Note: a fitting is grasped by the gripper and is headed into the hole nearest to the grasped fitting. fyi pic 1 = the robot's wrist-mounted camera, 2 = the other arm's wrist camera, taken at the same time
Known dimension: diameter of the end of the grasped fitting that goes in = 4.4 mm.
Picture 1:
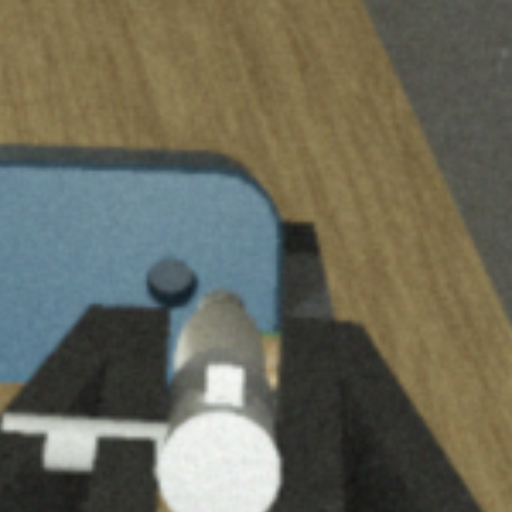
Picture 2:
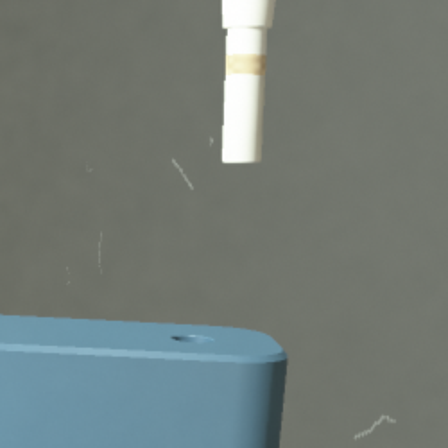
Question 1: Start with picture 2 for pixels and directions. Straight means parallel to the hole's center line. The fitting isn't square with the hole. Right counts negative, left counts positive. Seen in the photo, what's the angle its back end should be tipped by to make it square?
-2°

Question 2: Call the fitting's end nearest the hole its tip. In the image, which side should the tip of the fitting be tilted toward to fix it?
Left
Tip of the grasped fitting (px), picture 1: [221, 313]
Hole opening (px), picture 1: [172, 283]
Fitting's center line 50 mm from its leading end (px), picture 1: [220, 401]
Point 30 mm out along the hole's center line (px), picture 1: [178, 323]
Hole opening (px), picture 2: [192, 338]
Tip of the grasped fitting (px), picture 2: [241, 162]
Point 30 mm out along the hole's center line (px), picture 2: [212, 68]
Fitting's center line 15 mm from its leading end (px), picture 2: [247, 20]
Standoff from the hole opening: 20.2 mm
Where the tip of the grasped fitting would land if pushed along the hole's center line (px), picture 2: [226, 341]
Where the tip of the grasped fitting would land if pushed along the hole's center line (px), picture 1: [213, 287]
